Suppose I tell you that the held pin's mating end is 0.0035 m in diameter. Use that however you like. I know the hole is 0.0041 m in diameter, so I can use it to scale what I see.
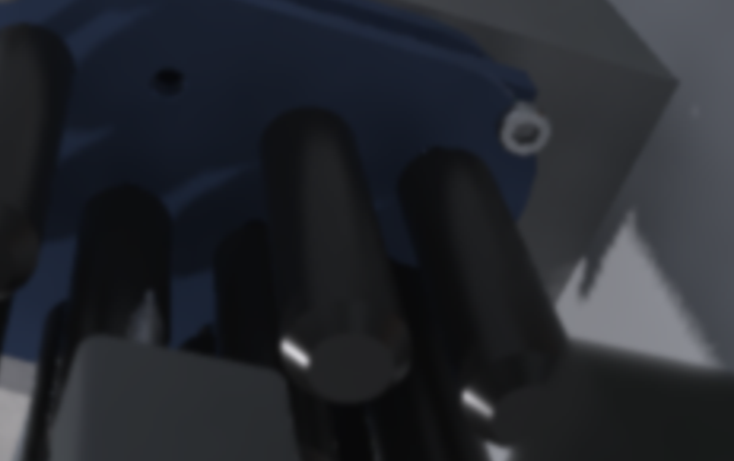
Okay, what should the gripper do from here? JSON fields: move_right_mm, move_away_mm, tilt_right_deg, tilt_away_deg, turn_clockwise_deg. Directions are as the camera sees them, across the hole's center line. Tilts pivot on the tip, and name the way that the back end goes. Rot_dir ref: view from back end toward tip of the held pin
{"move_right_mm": 1.1, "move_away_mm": -6.4, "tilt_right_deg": 3, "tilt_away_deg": -2, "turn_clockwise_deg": 0}
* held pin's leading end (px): [151, 291]
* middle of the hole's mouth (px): [168, 84]
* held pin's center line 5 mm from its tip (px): [146, 326]
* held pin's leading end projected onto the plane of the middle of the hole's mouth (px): [158, 127]
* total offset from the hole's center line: 6.5 mm
